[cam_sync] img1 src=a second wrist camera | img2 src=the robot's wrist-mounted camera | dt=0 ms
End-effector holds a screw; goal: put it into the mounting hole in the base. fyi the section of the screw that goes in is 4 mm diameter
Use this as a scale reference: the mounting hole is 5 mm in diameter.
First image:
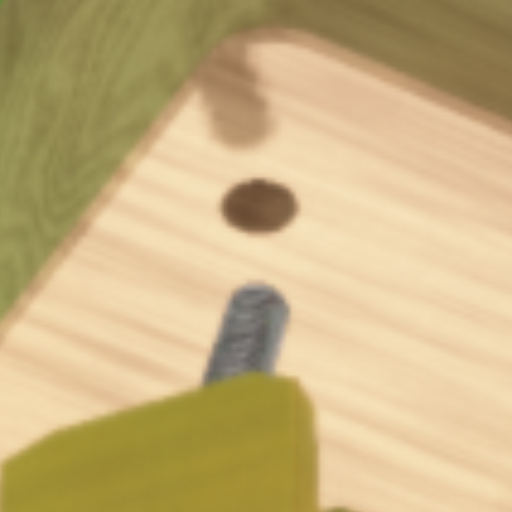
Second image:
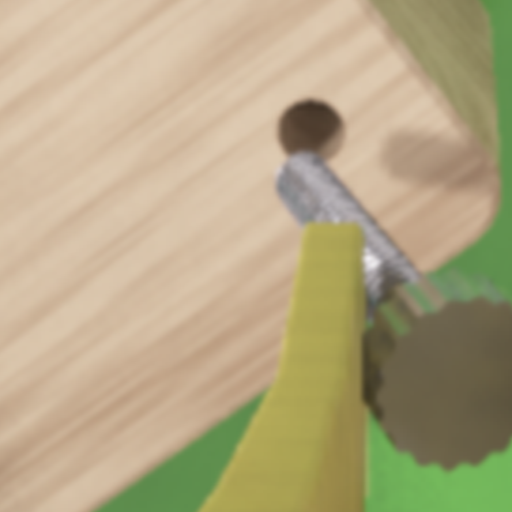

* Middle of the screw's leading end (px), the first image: [259, 309]
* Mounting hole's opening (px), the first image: [259, 207]
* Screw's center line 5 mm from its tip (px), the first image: [246, 349]
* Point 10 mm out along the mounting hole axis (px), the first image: [258, 325]
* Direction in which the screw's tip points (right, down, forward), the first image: [0.17, -0.37, 0.91]
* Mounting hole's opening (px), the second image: [311, 132]
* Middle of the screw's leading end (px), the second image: [301, 179]
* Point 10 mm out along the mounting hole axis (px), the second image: [300, 185]
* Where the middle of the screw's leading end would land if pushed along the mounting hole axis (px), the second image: [311, 133]
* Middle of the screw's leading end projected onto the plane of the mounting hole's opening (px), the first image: [260, 206]
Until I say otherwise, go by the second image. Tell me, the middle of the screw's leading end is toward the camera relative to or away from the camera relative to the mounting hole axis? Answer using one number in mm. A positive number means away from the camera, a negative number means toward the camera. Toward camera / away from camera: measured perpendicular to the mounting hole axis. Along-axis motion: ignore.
0.1
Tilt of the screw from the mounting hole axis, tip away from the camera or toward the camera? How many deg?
4.9° away
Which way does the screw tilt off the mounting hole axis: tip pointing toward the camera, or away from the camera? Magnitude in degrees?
4.9° away
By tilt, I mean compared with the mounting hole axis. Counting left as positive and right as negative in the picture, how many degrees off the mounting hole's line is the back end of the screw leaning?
-19.8°
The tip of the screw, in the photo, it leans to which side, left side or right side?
left
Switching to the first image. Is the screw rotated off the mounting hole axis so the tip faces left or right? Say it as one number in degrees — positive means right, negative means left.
8.5
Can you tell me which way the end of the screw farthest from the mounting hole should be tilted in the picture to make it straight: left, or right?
Right
